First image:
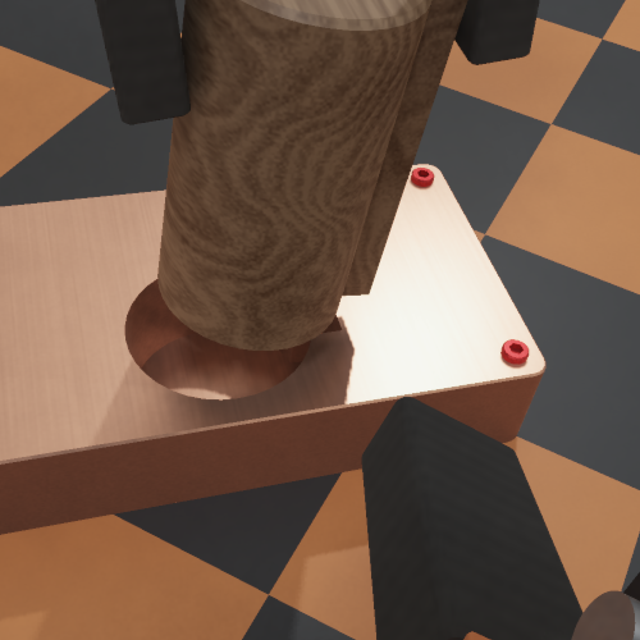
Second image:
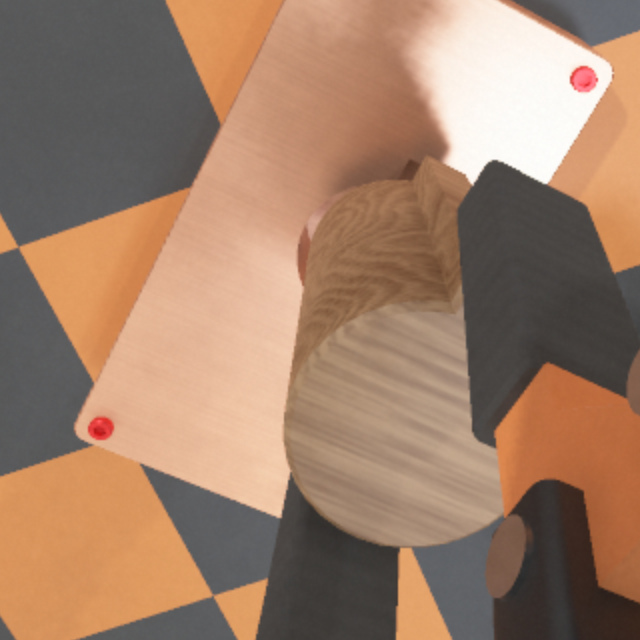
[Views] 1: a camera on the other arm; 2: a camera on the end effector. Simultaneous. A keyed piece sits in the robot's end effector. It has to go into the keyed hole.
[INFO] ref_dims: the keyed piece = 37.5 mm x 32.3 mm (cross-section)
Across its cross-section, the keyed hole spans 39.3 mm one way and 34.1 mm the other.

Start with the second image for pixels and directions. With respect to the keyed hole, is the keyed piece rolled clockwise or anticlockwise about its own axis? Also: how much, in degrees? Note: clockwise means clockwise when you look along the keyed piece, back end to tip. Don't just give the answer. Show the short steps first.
Across its tip, its midline runs from [322, 226] to [461, 292]
Matched to the keyed hole, that would run from [322, 226] to [461, 292]
So it's rolled about 0°
=> 0°

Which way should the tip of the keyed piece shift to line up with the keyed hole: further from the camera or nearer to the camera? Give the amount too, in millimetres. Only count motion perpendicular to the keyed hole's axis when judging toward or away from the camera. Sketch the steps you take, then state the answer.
The second image: tip at [393, 259], keyed hole at [380, 260]
The first image: tip at [249, 287], keyed hole at [219, 326]
Let g be the gap along the axis, d the offset away from the second image's camera, and s the offset to the right in the second image
s ≈ 2.5 mm
In the second image it looks -0.2 mm out along the axis: 0.44 g + 0.9 d - 0.02 s = -0.2
In the first image it looks 7.0 mm out along the axis: 0.68 g - 0.46 d - 0.57 s = 7.0
Solving: g = 9.2 mm, d = -4.7 mm
=> further, 4.7 mm

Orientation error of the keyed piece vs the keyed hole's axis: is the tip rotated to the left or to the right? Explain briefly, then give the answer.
Tip at [393, 259]
50 mm back along its center line: [414, 392]
If it were straight, that would be at [394, 430]
The difference has a component of 19.2 px to the right
At about 7.67 px/mm, that's 19.2 / 7.67 = 2.5 mm
Its back end leans asin(2.5 / 50) = 3° that way, so its tip points to the left
=> left

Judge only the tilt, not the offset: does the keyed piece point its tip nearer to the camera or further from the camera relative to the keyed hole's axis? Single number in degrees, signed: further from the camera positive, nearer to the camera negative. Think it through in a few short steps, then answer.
If it were straight, the keyed piece would be seen about 26° from end-on
It's seen about 20° from end-on
Its back end leans 26 - 20 = 6° nearer to the camera, so its tip points further from the camera
=> 6
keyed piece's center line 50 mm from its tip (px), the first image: [302, 24]
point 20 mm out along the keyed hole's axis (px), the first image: [219, 245]
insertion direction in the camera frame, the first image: [-0.09, 0.64, 0.76]
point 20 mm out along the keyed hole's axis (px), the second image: [378, 310]
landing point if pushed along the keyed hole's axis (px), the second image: [392, 239]
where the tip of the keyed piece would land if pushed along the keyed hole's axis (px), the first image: [248, 323]

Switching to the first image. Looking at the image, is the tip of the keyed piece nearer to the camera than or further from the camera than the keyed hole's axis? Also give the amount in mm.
further, 1.1 mm

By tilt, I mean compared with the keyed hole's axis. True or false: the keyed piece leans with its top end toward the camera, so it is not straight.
False

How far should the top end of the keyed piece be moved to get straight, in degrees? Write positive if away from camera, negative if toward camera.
-2°
